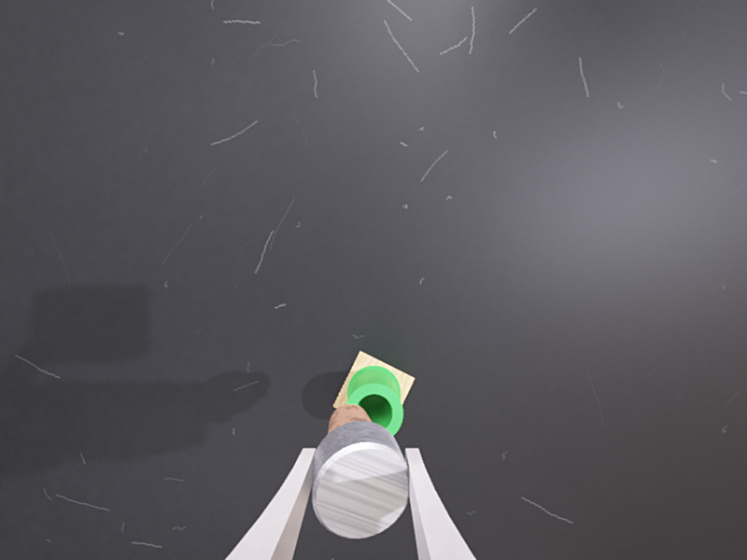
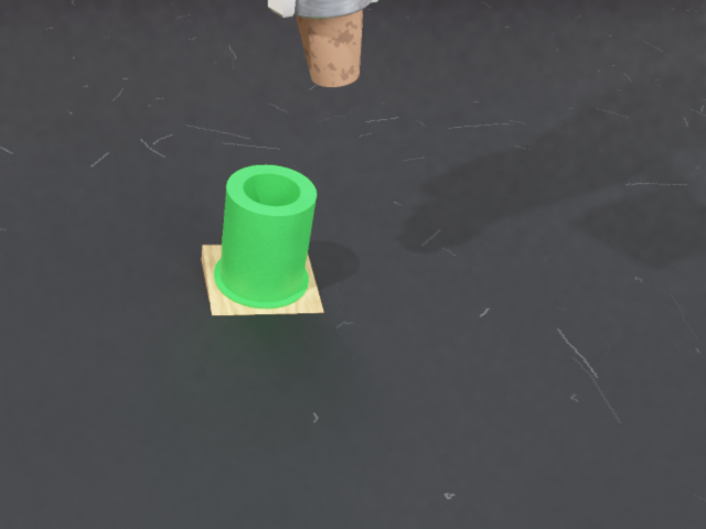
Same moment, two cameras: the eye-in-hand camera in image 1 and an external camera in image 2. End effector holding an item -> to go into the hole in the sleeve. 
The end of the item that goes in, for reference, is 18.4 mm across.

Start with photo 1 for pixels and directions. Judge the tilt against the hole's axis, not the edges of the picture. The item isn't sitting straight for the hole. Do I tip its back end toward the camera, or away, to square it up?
Toward
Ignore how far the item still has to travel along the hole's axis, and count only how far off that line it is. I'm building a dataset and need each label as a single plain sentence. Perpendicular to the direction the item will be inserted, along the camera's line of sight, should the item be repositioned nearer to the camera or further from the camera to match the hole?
It should be repositioned further from the camera.
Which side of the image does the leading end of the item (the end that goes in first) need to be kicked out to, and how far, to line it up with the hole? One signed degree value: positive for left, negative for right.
-11°
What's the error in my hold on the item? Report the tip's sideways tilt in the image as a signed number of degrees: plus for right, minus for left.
-11°
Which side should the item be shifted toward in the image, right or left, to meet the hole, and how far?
Right, 10 mm
